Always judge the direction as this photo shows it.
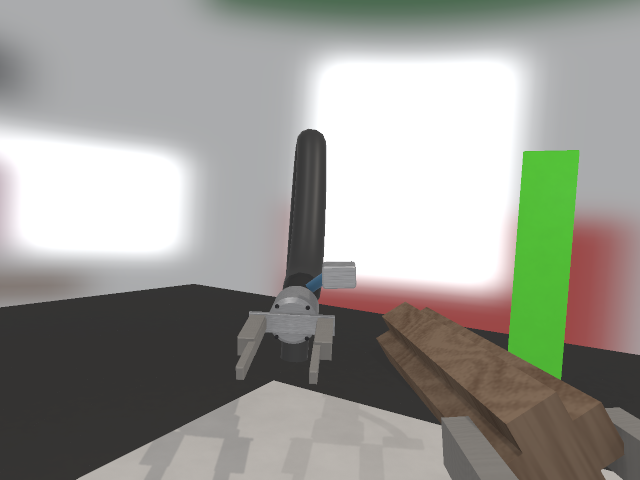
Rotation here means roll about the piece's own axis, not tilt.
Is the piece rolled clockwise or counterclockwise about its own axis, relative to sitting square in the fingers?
Counterclockwise
